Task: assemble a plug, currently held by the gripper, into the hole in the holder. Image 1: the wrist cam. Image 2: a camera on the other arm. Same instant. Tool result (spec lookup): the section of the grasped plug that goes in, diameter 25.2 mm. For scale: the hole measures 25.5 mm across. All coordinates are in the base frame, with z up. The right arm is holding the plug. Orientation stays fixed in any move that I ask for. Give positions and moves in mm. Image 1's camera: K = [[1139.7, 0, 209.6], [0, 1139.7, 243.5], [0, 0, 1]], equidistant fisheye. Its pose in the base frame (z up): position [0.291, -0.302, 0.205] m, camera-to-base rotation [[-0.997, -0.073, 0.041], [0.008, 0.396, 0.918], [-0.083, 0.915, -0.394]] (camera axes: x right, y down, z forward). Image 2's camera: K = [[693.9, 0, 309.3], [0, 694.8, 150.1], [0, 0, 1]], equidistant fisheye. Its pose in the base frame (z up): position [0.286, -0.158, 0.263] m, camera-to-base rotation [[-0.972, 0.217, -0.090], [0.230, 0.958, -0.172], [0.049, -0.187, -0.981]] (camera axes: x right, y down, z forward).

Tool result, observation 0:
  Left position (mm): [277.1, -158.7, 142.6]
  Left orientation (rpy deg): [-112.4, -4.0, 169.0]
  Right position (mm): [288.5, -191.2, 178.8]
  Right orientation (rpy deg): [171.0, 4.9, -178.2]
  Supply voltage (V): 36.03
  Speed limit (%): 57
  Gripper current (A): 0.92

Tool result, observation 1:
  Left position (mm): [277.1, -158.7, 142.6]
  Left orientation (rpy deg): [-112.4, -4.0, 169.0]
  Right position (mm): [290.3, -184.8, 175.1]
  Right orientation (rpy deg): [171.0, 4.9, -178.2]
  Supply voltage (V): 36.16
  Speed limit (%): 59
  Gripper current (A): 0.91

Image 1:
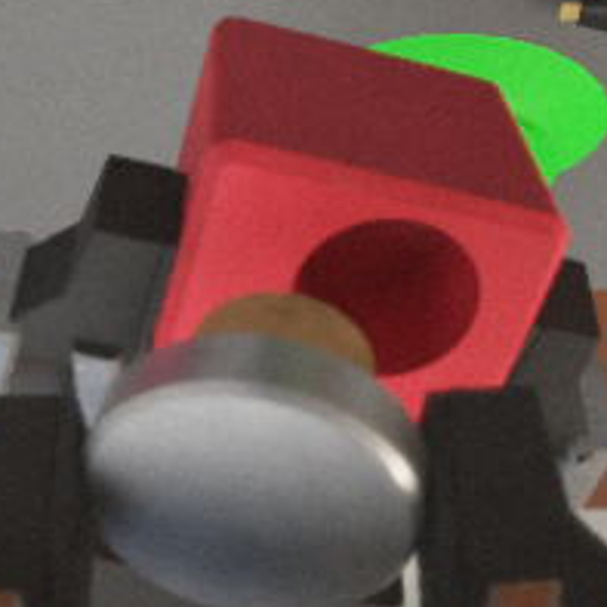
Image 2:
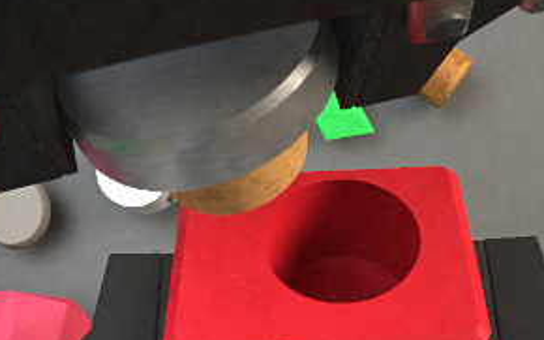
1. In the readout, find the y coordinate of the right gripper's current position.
-184.8
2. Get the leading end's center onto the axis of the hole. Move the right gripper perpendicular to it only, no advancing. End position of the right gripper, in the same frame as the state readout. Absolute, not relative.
[275.6, -181.2, 176.6]
